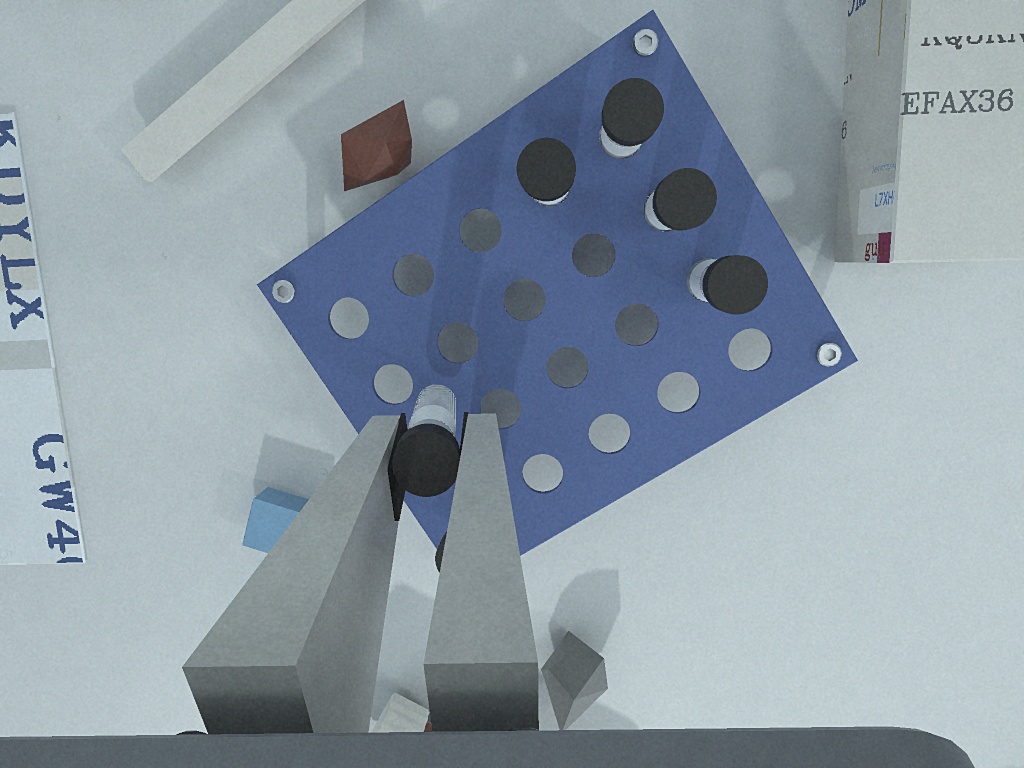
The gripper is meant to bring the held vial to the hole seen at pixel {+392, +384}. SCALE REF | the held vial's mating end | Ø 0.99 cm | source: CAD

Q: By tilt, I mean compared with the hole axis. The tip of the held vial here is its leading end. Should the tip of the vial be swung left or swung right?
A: It should be swung right.
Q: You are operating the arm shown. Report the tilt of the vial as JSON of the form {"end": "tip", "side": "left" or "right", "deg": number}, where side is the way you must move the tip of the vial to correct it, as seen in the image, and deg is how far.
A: {"end": "tip", "side": "right", "deg": 8.2}
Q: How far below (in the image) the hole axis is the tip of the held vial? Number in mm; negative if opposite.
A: 3.5
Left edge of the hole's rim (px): (372, 384)
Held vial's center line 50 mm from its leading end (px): (427, 457)
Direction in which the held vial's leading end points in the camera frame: [-0.07, -0.17, 0.98]
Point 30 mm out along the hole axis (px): (359, 408)
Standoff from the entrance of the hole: 5.7 mm
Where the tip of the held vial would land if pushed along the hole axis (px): (440, 398)
